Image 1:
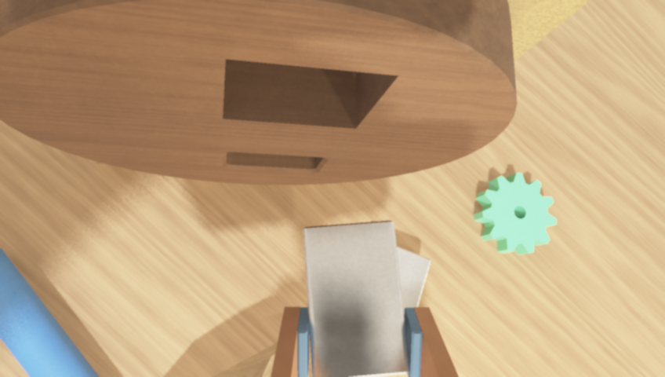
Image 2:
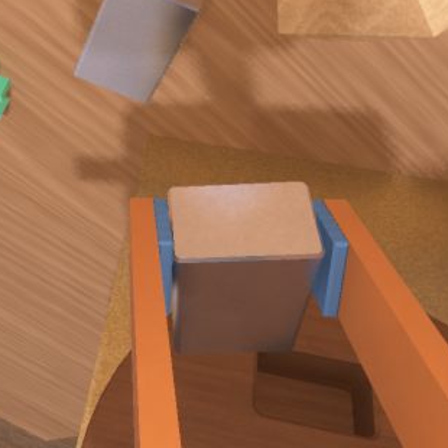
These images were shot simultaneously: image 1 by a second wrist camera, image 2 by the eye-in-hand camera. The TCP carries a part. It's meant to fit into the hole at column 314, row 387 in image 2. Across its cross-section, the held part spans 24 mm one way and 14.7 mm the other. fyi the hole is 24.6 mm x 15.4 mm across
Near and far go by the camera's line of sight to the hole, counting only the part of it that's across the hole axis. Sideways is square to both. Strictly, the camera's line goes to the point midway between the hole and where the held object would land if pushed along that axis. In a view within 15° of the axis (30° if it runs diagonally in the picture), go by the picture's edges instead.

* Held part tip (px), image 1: [347, 228]
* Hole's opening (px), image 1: [274, 163]
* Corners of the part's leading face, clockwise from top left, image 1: [304, 226], [392, 220], [386, 229], [306, 235]
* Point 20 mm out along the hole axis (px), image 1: [272, 239]
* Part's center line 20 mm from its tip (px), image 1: [354, 303]
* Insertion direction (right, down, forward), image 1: [0.00, -0.98, 0.21]
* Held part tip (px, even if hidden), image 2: [229, 318]
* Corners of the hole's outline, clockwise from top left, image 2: [258, 341], [371, 364], [377, 438], [255, 410]
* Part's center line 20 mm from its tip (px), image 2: [235, 271]
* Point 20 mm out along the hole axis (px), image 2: [338, 347]
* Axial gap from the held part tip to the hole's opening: 15.9 mm
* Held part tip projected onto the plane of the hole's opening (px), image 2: [220, 350]
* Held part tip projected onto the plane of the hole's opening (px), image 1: [347, 170]
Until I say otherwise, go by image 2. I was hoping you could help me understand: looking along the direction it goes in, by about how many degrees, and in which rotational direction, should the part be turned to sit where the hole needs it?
12° clockwise
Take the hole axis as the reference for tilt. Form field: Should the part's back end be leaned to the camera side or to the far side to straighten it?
The back end should be leaned 4° to the far side.
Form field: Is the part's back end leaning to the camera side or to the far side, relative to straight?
The back end leans 4° to the camera side.
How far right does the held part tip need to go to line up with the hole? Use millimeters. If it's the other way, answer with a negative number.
+20.8
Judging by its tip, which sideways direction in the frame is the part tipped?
Right
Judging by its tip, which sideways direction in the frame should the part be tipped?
Left
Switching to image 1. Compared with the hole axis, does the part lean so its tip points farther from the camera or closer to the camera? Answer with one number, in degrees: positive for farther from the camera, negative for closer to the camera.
+2
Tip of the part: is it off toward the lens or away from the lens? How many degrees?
Away from the lens, 2°
